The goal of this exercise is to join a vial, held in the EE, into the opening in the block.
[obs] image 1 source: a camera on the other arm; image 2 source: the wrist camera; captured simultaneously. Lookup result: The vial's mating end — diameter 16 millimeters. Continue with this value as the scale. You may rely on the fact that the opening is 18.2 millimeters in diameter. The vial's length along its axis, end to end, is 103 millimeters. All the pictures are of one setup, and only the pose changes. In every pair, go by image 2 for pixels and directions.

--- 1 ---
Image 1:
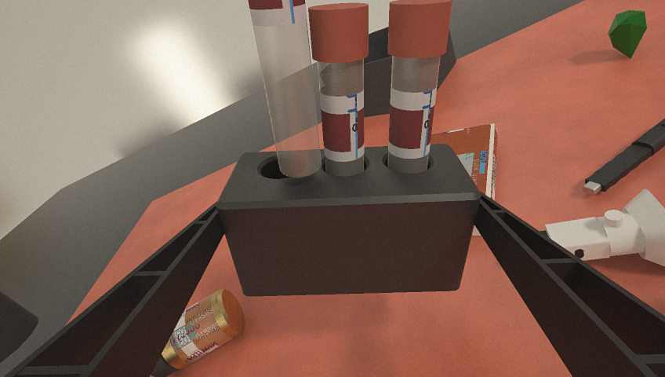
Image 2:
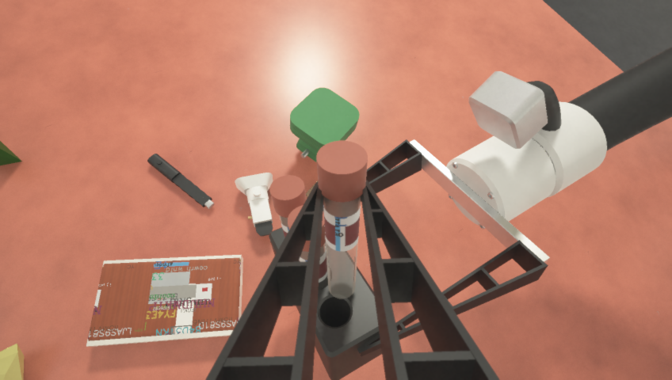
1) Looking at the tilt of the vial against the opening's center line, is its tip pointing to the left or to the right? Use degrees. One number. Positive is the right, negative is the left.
-2

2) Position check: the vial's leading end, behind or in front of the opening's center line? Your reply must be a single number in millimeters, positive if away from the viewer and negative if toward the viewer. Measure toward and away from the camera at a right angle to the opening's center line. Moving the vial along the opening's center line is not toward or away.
12.3

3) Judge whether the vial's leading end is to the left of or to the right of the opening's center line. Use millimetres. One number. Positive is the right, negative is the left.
5.0
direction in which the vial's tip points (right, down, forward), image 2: [0.01, 0.69, 0.73]

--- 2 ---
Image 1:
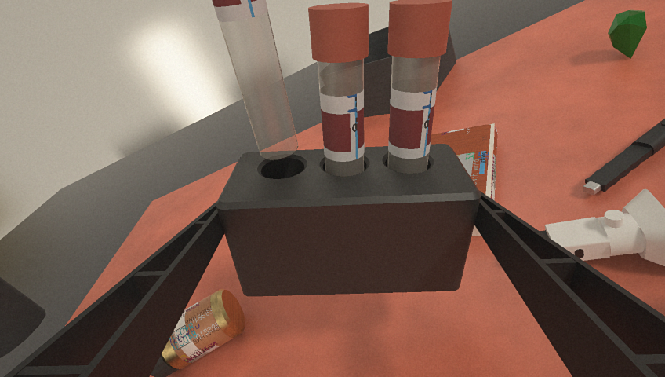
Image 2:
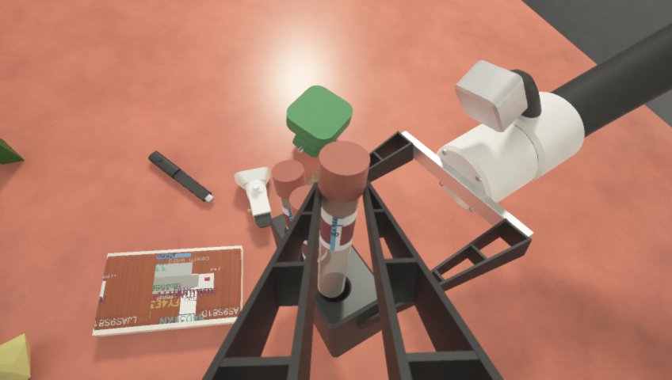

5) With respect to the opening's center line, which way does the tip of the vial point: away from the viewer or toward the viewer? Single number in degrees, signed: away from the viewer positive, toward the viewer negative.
2

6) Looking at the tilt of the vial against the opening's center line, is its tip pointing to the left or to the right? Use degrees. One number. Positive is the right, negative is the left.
-6

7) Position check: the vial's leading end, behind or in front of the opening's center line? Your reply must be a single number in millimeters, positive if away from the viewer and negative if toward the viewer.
-1.8

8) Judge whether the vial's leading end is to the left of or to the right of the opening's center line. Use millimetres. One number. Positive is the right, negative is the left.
-2.3
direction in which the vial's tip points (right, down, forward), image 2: [-0.06, 0.68, 0.73]

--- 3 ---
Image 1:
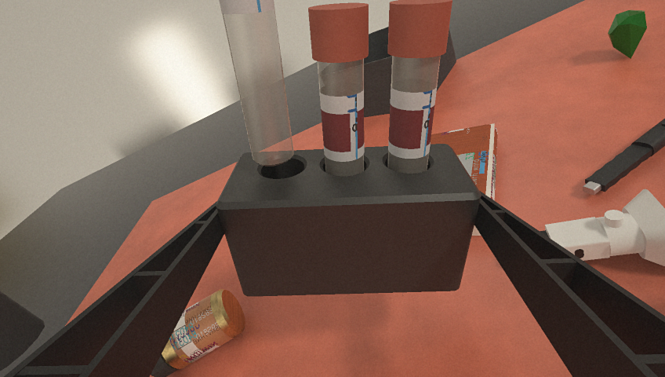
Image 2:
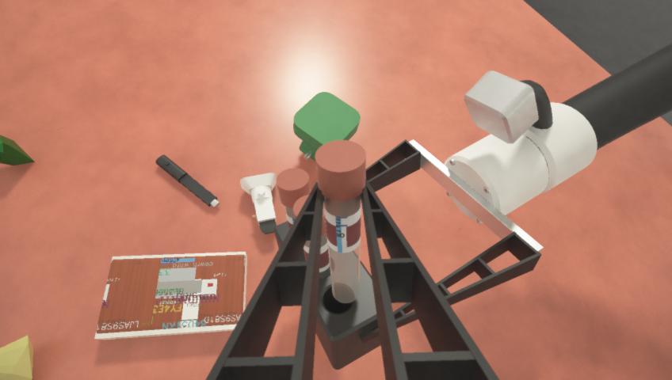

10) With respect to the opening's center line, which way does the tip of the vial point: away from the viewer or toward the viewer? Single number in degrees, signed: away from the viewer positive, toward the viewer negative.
0

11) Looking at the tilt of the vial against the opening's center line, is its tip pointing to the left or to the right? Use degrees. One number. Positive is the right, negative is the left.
0

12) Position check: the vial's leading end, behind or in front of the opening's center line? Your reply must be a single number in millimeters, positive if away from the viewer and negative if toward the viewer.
0.5

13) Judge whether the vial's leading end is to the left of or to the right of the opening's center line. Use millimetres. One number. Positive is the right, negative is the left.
5.1
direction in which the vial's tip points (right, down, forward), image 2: [0.04, 0.71, 0.70]

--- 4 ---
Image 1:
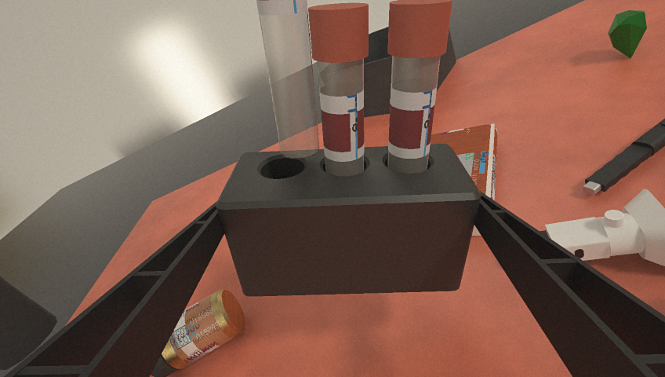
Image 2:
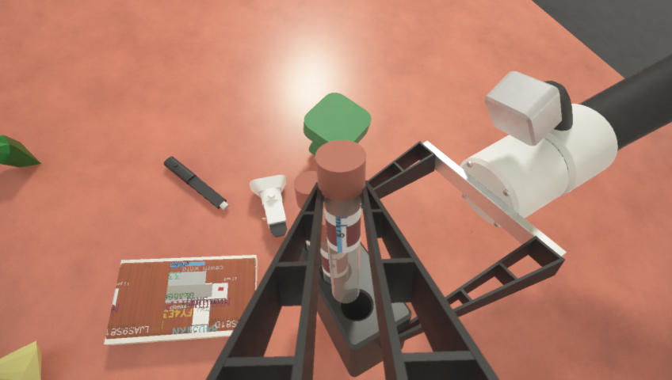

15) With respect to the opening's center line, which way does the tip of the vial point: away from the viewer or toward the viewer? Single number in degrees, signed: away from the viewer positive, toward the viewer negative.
0

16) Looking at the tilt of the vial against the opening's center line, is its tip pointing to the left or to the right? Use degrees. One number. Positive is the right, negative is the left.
0

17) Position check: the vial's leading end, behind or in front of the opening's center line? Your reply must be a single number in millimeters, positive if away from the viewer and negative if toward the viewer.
5.6

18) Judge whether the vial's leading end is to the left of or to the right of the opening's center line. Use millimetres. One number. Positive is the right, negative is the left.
-6.0
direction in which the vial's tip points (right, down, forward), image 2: [0.04, 0.71, 0.70]

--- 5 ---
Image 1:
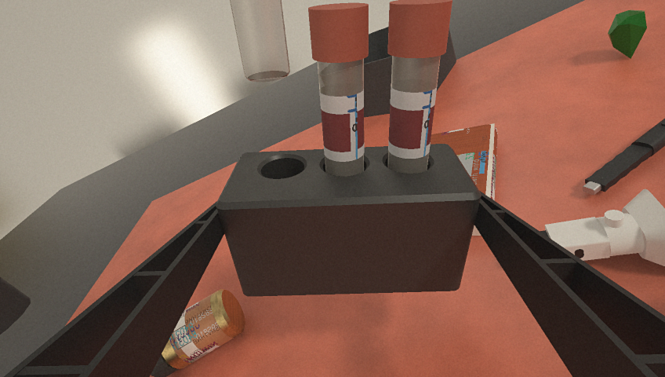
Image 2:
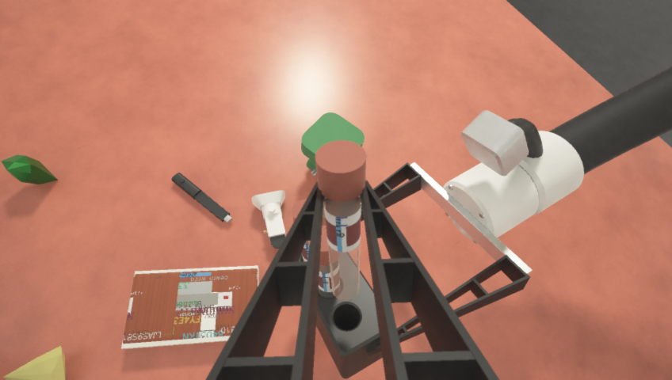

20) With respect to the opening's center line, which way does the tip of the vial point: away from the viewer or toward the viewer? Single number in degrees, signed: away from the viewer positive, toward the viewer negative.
0

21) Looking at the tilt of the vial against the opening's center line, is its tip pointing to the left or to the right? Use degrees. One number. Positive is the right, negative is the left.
0

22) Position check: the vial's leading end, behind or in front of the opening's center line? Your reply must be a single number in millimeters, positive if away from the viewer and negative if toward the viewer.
0.0

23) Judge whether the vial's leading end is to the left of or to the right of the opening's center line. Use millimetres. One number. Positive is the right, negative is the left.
0.0
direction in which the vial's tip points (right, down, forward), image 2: [0.04, 0.70, 0.71]

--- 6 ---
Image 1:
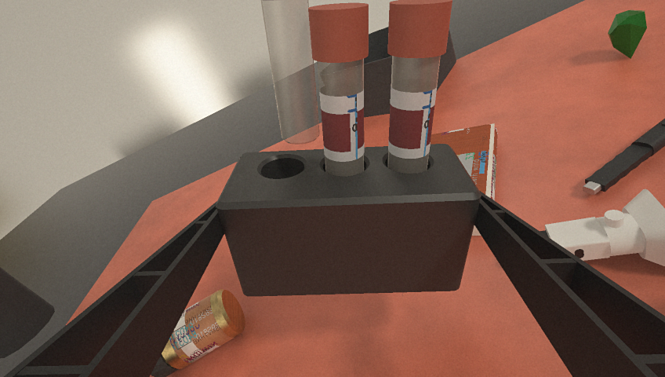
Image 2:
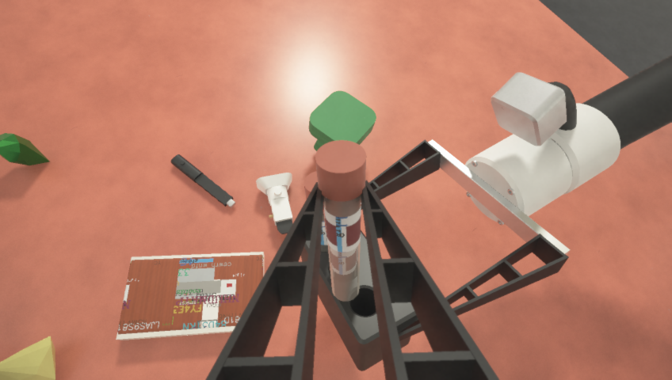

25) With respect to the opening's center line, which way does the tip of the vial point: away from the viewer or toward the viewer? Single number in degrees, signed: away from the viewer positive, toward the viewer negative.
0

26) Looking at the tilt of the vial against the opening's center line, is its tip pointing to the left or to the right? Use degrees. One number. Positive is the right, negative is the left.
0

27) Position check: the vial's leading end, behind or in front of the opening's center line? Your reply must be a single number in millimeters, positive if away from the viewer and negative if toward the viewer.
2.5

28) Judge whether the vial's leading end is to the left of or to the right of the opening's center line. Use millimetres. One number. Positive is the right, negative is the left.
-11.4
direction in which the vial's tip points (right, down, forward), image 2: [0.04, 0.70, 0.71]
